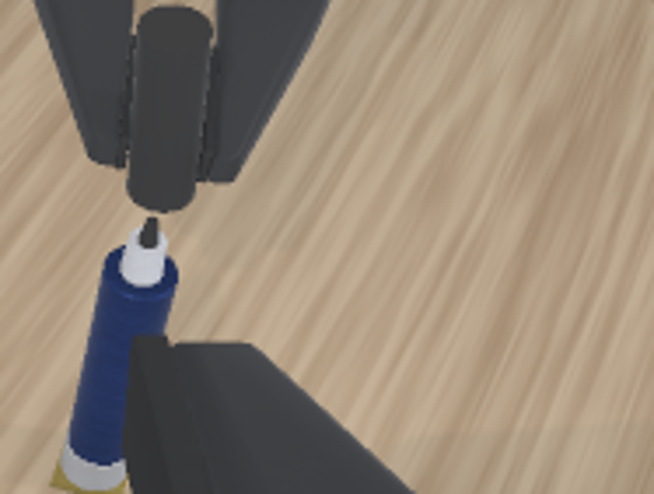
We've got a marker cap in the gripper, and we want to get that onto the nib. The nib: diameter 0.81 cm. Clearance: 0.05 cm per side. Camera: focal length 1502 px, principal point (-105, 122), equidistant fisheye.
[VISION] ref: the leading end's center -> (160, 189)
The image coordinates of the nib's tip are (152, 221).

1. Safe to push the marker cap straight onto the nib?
Not yet. Tilt the marker cap's tail end 5 degrees to the right, pivoting on its leading end. Move the marker cap 2.9 mm away from the viewer. Then push it straight on.

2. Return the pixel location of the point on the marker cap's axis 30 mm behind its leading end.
(172, 56)

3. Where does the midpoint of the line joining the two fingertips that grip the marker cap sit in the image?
(163, 162)

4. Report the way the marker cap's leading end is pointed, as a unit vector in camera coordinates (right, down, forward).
[0.05, 0.74, 0.67]

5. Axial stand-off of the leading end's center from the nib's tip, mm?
11.1 mm

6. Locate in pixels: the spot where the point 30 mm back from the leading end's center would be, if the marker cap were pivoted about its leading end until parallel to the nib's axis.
(189, 58)

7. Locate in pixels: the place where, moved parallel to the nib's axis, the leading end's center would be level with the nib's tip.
(151, 232)
